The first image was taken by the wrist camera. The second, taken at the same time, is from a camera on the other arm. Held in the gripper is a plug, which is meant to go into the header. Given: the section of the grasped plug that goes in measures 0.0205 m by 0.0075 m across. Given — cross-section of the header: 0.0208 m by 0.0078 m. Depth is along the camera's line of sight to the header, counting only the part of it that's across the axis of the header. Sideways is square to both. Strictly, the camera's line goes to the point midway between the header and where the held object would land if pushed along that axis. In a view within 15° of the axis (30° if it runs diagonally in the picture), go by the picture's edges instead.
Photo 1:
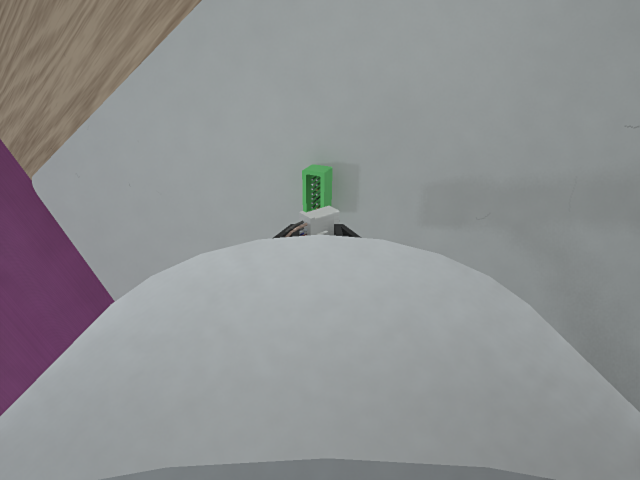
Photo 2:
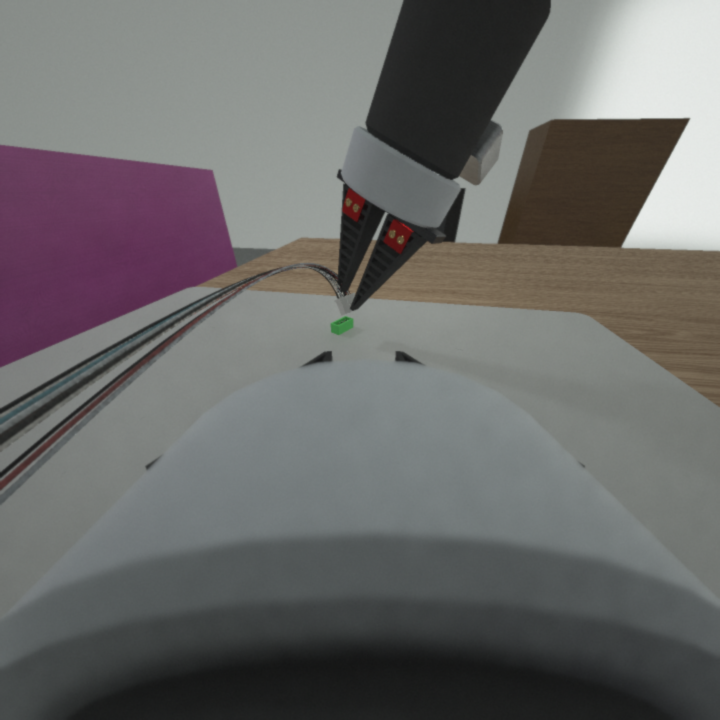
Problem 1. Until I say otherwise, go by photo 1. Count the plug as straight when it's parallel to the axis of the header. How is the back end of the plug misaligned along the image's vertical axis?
Tilted up
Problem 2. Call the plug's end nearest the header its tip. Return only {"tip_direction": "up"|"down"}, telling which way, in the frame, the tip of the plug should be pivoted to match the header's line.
{"tip_direction": "up"}
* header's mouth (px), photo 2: (342, 320)
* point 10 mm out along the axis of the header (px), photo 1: (304, 202)
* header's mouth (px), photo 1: (313, 195)
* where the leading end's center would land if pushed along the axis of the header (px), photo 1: (346, 214)
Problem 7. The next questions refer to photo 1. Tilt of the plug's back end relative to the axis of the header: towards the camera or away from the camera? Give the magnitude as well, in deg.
away, 19 degrees
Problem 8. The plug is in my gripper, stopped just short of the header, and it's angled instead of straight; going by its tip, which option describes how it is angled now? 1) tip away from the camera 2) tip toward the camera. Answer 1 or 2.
2
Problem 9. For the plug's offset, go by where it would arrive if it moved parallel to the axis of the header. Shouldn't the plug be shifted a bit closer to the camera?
No
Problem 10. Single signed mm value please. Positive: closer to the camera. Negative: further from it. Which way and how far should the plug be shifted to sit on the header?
-6.4
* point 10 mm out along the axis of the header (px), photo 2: (341, 312)
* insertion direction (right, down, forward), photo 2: [-0.01, 0.83, 0.56]
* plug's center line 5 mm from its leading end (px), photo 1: (324, 232)
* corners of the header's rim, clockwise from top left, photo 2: (332, 323), (345, 316), (351, 318), (338, 325)
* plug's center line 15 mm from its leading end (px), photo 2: (344, 297)
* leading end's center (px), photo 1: (333, 229)
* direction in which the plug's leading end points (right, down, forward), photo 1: [0.79, -0.28, 0.54]
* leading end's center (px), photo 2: (350, 311)
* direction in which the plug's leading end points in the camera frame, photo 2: [0.36, 0.90, 0.25]
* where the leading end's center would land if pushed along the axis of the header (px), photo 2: (350, 327)
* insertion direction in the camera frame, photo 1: [0.41, -0.44, 0.80]
